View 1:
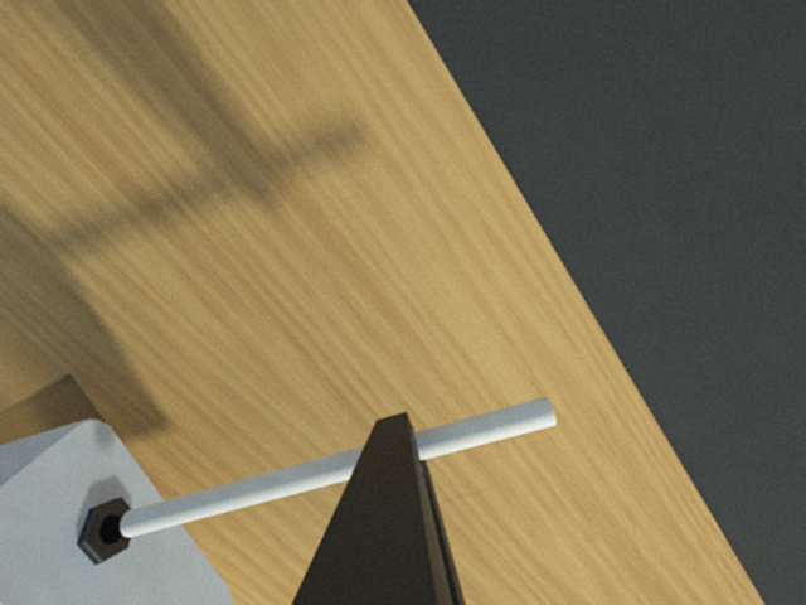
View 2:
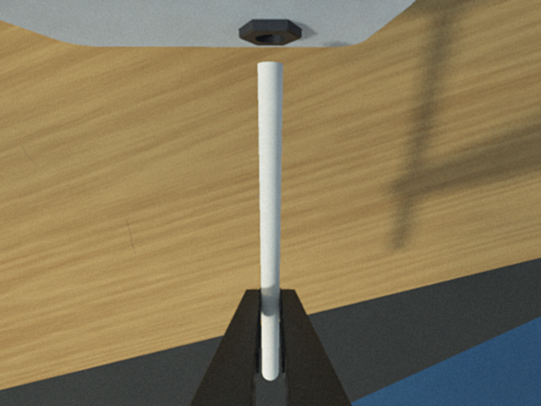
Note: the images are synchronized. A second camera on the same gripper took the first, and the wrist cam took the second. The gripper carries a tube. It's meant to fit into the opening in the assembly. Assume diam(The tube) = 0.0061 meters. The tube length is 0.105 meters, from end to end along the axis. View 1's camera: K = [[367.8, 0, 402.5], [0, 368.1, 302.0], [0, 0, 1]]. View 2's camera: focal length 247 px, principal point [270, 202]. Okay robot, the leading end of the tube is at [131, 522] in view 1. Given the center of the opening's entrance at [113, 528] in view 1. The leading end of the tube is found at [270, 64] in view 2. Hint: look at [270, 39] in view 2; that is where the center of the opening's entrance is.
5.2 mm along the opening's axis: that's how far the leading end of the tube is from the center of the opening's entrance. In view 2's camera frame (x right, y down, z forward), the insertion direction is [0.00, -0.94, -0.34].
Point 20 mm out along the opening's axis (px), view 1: [183, 509]
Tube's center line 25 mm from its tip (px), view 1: [221, 498]
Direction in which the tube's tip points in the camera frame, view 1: [-0.95, 0.30, 0.11]
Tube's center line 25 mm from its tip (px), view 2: [270, 167]
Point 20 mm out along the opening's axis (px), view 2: [270, 128]
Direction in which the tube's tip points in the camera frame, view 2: [0.00, -0.94, -0.34]
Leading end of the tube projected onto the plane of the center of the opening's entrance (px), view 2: [270, 39]
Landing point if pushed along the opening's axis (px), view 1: [113, 527]
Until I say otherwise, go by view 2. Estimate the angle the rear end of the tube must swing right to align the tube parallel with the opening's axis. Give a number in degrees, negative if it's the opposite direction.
0
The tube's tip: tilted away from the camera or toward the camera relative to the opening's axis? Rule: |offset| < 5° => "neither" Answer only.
neither
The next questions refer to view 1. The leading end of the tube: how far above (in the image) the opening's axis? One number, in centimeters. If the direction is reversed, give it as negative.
0.01
